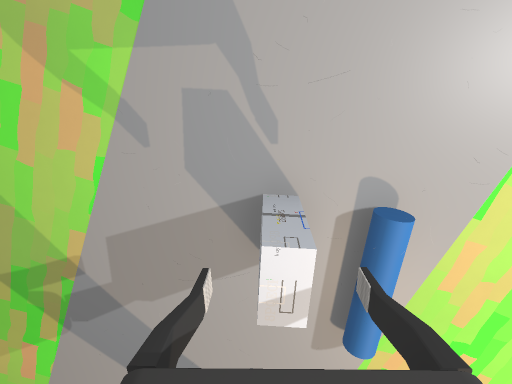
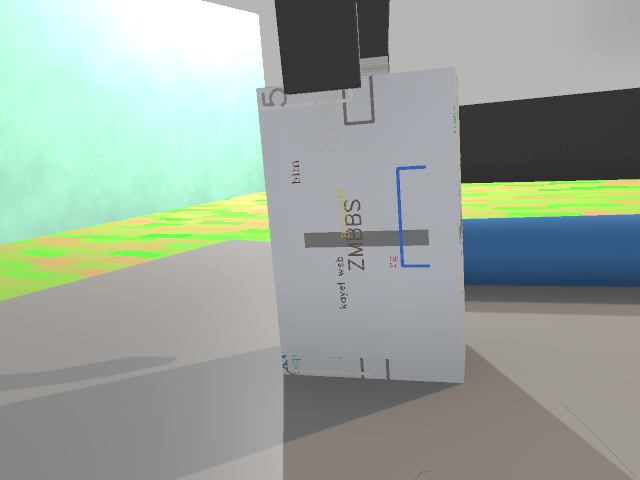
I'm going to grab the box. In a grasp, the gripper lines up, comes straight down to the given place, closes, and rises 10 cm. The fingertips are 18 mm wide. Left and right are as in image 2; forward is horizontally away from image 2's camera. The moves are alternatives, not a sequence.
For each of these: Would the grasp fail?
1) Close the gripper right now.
No.
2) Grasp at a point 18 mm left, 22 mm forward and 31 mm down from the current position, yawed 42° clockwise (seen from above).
Yes.
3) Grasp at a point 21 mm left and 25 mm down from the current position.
No.
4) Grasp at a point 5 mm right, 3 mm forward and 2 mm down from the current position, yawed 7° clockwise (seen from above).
No.
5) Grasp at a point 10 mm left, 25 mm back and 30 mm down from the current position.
No.
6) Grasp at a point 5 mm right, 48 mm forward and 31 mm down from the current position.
Yes.
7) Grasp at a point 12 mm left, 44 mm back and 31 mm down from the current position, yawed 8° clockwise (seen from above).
Yes.
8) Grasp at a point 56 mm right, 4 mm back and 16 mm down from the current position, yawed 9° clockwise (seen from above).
Yes.
